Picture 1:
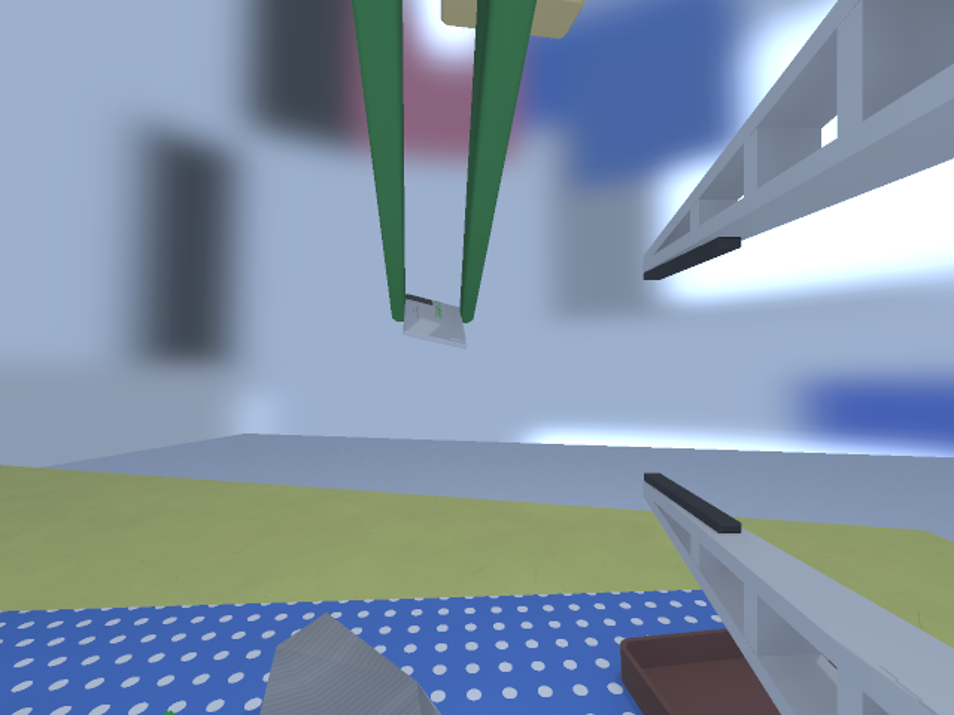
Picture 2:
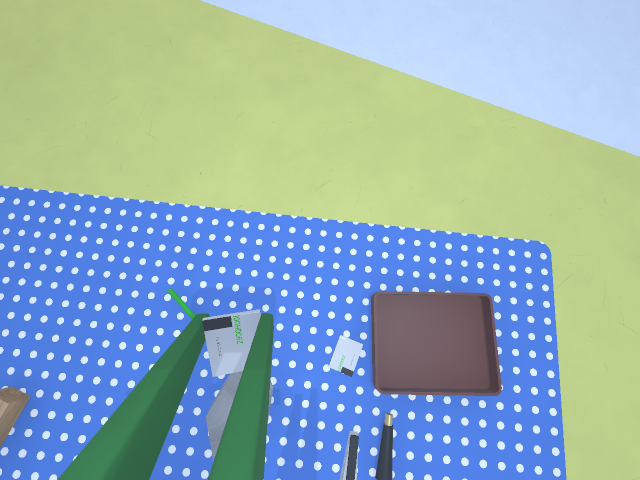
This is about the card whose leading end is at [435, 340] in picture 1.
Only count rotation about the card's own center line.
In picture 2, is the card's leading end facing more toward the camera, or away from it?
Away
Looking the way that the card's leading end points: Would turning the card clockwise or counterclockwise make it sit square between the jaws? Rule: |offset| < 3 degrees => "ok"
Clockwise
